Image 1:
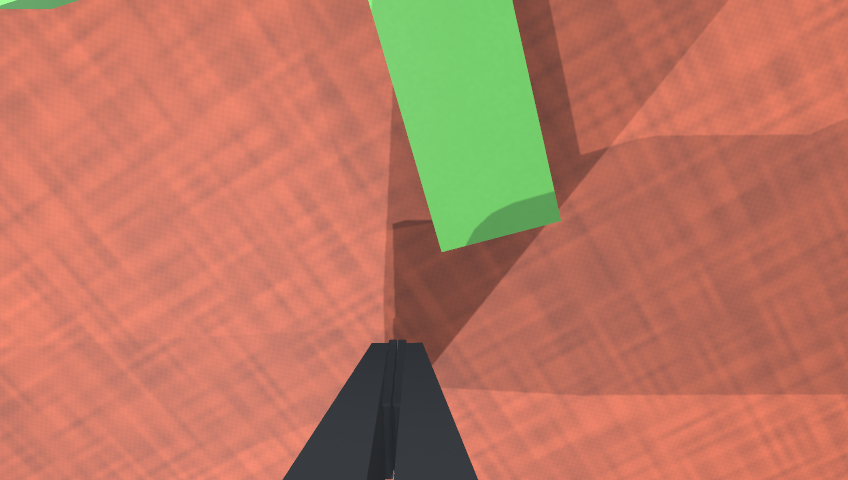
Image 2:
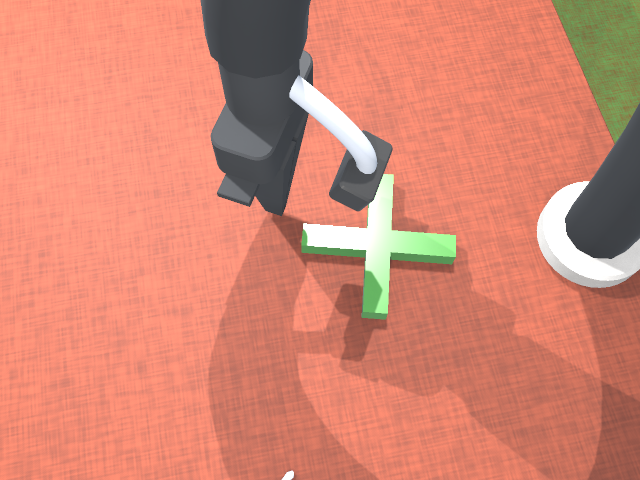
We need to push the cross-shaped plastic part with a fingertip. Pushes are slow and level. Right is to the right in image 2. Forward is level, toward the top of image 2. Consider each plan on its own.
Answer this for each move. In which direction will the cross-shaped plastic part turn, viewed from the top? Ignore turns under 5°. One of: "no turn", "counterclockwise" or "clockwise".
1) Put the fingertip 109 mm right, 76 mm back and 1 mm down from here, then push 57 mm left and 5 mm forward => clockwise
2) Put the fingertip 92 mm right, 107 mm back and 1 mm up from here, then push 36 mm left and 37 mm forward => clockwise
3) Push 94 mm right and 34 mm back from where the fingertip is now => no turn
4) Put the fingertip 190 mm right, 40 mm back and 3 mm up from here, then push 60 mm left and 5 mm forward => no turn
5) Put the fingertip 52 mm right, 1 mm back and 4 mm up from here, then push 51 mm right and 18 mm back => clockwise
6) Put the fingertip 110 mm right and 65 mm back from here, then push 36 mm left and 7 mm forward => clockwise
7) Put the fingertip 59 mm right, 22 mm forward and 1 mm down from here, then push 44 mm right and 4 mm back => clockwise
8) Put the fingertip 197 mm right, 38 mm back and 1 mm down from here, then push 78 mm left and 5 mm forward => no turn
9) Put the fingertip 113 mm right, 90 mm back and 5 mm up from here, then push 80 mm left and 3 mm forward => clockwise
